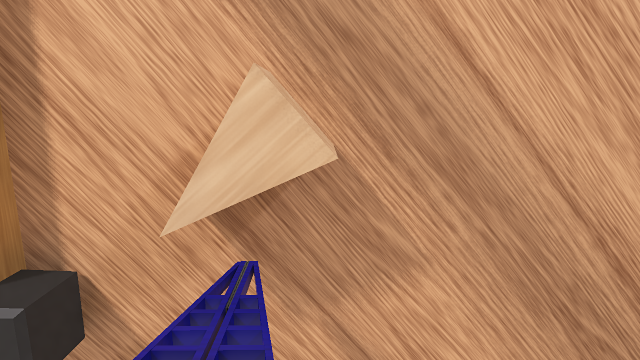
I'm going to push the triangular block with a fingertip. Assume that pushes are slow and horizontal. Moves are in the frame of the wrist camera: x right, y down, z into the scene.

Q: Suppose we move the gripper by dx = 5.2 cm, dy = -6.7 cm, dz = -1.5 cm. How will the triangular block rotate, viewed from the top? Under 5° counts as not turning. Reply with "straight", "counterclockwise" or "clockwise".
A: counterclockwise
